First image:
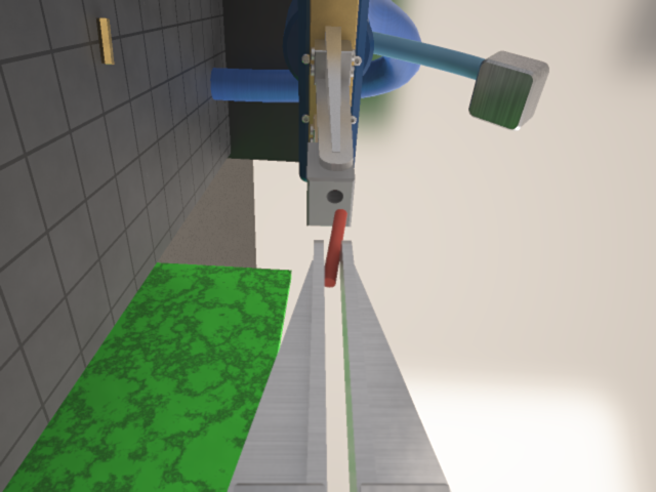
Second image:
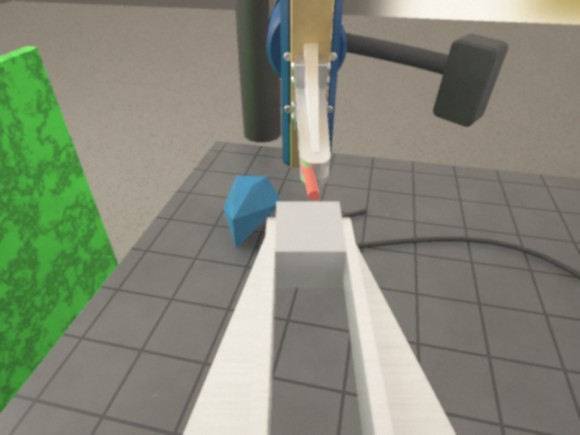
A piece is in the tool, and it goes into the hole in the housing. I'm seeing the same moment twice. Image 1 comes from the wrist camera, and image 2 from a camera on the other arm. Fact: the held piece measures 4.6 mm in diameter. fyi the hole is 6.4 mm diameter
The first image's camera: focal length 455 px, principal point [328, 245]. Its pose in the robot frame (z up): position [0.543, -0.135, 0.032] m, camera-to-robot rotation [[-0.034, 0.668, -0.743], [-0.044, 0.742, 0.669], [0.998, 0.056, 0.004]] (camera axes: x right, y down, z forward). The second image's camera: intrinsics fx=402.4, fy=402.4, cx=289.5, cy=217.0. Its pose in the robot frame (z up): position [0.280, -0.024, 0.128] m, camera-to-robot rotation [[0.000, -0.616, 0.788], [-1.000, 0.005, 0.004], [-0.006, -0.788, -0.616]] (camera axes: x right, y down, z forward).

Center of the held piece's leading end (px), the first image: [341, 213]
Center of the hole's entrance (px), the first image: [335, 196]
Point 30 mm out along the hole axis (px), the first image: [337, 250]
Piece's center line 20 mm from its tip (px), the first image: [334, 252]
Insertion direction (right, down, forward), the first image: [-0.01, -0.67, 0.74]
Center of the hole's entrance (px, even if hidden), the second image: [317, 214]
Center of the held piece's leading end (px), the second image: [314, 196]
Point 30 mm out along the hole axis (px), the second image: [313, 170]
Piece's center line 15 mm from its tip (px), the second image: [309, 178]
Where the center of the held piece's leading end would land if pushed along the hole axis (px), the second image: [315, 210]
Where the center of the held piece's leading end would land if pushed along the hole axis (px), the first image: [340, 198]
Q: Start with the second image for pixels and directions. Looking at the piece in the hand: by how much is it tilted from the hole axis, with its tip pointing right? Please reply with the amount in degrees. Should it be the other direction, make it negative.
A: 4.6
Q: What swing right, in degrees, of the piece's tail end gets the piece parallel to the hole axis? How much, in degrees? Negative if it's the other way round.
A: 4.6
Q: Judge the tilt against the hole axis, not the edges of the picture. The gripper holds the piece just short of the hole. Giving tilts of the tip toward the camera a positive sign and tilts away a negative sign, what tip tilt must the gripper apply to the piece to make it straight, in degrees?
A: -8.2°
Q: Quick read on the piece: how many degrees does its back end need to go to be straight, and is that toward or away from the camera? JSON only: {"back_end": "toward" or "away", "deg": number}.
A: {"back_end": "toward", "deg": 8.2}
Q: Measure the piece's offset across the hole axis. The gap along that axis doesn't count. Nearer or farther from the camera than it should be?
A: nearer
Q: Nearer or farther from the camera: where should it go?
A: farther
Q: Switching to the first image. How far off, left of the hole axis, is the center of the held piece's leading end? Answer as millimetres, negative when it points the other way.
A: -2
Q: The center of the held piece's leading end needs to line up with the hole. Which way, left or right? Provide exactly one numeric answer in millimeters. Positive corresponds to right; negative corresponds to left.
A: -2
